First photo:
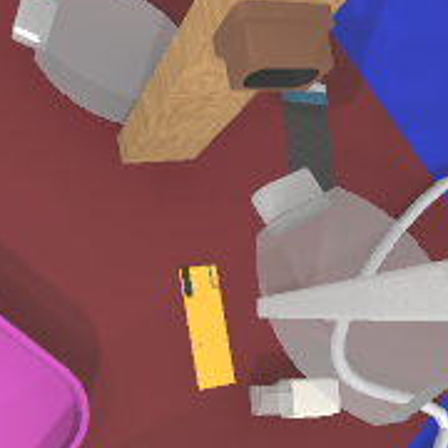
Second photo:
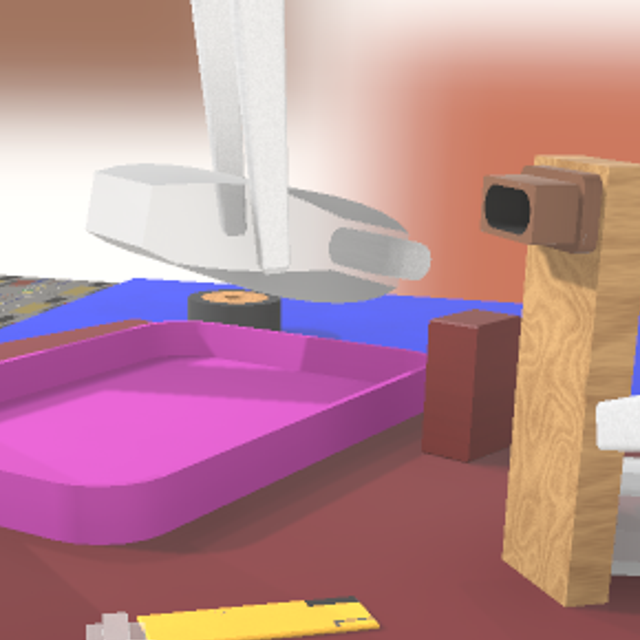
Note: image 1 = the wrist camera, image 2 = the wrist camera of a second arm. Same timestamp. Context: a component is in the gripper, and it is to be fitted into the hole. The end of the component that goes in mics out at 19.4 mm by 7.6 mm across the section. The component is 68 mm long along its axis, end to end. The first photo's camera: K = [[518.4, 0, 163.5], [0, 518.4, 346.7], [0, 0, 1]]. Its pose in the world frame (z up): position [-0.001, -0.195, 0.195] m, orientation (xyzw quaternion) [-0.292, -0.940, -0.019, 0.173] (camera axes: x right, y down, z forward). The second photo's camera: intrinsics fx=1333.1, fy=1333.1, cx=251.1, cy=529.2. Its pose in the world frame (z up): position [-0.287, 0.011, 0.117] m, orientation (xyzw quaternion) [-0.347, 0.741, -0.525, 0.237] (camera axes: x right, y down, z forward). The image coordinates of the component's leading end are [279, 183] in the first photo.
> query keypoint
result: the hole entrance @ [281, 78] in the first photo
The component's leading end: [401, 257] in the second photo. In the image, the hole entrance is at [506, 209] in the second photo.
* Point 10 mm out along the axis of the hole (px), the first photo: [288, 117]
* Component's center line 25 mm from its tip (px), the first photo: [328, 261]
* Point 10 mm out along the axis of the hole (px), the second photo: [463, 210]
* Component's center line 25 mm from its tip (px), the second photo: [306, 241]
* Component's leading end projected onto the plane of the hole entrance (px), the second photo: [503, 254]
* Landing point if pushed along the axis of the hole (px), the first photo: [262, 97]
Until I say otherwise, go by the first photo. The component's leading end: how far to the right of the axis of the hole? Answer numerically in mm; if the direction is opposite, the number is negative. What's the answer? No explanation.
-5.5
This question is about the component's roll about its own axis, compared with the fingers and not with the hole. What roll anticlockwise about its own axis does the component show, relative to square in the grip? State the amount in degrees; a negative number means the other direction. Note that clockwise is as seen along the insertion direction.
3.9
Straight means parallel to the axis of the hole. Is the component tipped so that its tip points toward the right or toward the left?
Its tip points toward the left.
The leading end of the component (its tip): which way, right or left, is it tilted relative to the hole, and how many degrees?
Left, 20.2°
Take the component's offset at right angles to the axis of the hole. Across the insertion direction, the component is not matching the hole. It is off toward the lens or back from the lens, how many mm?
Back from the lens, 7.7 mm.
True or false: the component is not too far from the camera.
False
